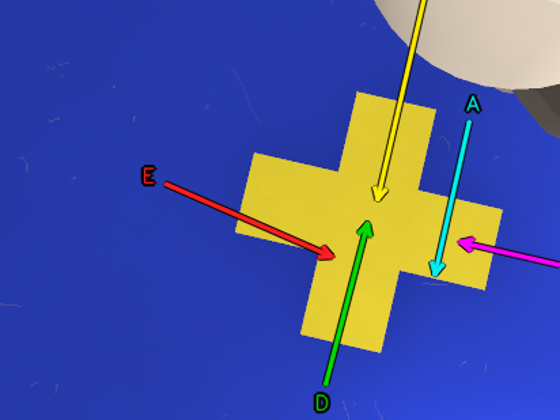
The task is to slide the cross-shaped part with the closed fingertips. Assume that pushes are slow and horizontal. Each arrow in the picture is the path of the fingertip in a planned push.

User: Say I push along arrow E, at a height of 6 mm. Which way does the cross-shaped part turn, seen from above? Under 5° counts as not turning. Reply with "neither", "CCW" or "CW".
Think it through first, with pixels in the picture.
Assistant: The push goes from (166, 184) to (331, 256).
In the picture, it goes mostly right.
The center of mass is at (369, 220).
The push's line passes below the center of mass.
Pushing right, below the center of mass, turns it counterclockwise.
Answer: CCW
